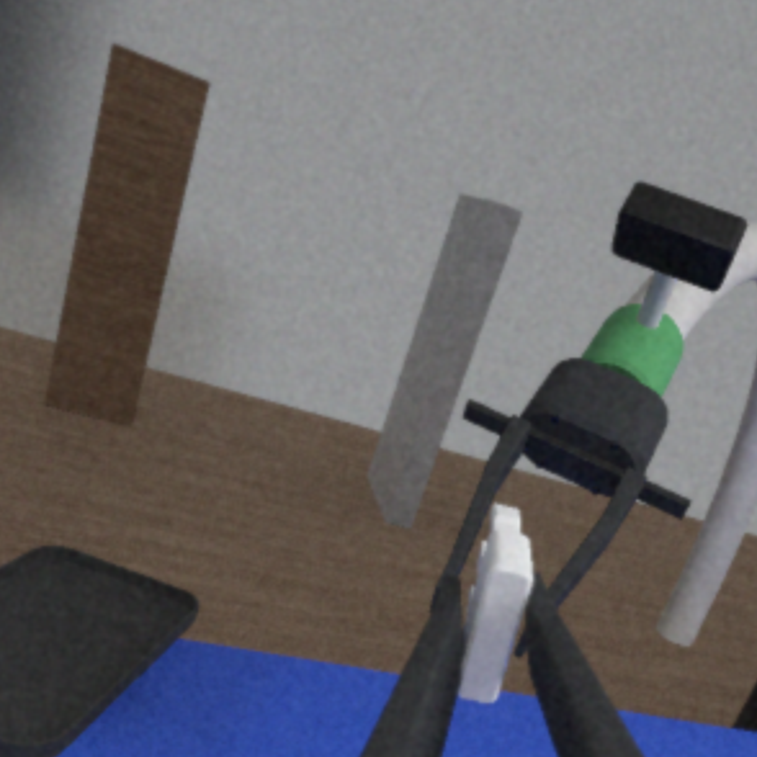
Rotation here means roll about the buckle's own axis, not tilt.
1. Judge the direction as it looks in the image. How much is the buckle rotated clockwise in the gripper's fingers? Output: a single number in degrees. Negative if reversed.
16
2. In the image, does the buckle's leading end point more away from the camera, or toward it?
Away
